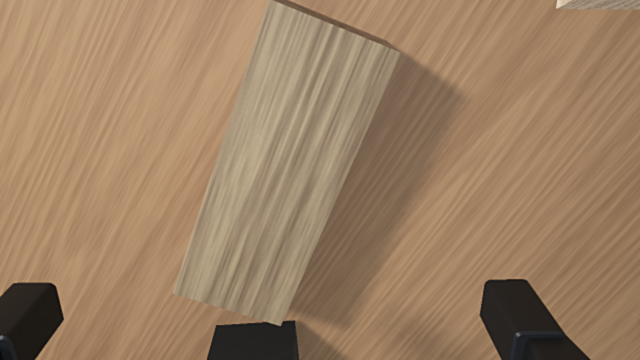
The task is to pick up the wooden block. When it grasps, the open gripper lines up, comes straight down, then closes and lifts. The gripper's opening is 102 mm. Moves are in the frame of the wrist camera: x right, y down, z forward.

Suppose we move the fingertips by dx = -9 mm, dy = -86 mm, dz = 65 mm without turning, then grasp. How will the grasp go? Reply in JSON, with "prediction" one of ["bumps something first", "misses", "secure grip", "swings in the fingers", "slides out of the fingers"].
{"prediction": "slides out of the fingers"}

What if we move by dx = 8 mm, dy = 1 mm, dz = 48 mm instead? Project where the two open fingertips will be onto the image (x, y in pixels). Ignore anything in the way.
(158, 269) and (457, 267)

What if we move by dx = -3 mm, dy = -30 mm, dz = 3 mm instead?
(55, 178) and (464, 176)
